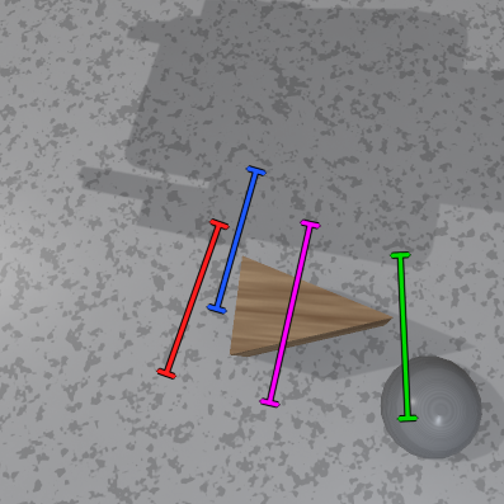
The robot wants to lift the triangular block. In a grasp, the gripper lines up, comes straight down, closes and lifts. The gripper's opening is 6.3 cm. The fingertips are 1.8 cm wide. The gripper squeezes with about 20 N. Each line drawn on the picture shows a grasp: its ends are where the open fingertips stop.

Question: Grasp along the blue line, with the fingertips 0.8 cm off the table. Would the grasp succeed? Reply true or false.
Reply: false
